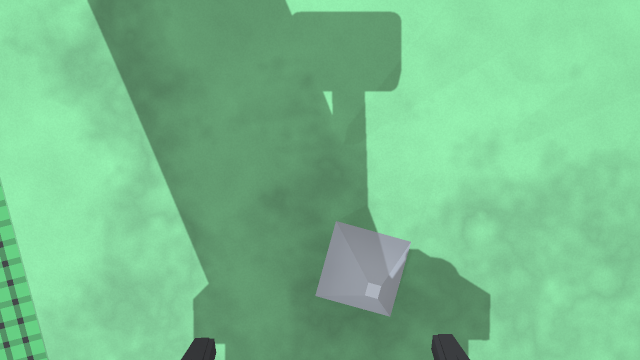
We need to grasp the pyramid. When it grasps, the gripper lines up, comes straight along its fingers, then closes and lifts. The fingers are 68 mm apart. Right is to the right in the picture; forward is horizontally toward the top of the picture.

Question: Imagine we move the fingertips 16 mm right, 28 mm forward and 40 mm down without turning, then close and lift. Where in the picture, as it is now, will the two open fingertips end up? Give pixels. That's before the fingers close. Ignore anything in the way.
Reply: [278, 240] and [449, 237]

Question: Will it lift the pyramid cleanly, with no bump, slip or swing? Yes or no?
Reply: No

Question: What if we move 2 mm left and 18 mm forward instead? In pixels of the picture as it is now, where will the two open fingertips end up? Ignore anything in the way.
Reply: [210, 286] and [426, 283]
